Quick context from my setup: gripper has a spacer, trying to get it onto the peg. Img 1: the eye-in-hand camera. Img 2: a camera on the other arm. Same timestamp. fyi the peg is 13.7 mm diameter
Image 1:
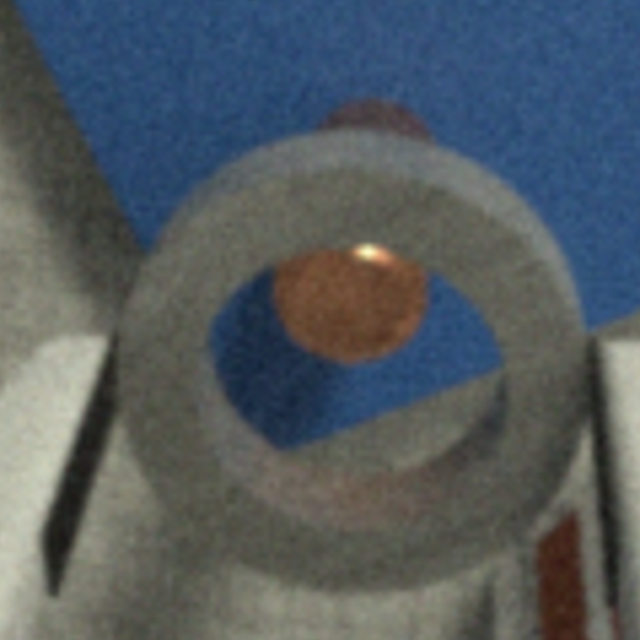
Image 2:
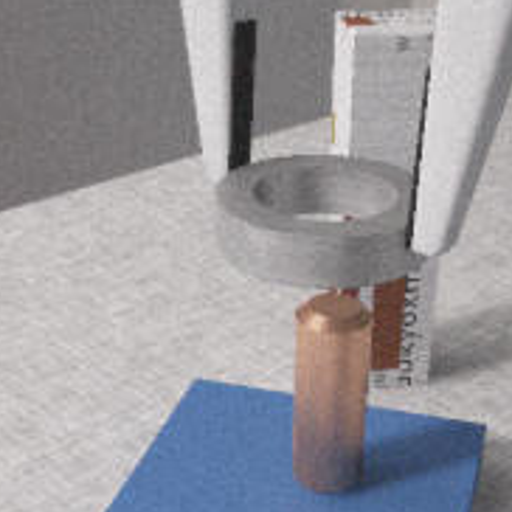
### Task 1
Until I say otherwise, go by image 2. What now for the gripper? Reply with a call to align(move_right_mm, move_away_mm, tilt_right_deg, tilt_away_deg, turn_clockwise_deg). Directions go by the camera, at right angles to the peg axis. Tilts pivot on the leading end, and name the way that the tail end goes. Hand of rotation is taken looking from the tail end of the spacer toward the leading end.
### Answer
align(2.2, 0.4, 0, 0, 0)

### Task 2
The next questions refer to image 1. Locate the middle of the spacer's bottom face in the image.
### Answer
(357, 344)

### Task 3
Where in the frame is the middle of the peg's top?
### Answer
(349, 301)

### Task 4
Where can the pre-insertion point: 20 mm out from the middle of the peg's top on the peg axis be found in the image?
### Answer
(331, 407)

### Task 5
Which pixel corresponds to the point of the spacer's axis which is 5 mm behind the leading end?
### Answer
(353, 371)

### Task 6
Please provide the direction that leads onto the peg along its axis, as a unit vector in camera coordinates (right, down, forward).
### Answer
[0.00, -0.26, 0.97]

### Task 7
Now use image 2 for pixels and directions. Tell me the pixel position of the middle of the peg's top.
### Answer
(334, 304)

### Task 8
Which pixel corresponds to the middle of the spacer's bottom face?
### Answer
(324, 241)

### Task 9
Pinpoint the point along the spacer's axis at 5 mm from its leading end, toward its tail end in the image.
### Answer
(325, 214)

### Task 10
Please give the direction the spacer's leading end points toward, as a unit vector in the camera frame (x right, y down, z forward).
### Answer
[-0.03, 0.84, 0.54]

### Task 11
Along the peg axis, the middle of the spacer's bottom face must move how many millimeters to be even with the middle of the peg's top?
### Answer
12.1 mm

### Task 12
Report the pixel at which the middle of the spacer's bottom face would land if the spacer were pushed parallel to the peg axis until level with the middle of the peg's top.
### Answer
(321, 305)

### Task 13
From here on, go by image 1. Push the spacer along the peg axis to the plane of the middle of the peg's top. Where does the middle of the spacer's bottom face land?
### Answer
(365, 284)

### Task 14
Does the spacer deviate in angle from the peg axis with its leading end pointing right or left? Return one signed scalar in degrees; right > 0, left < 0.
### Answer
-0.3
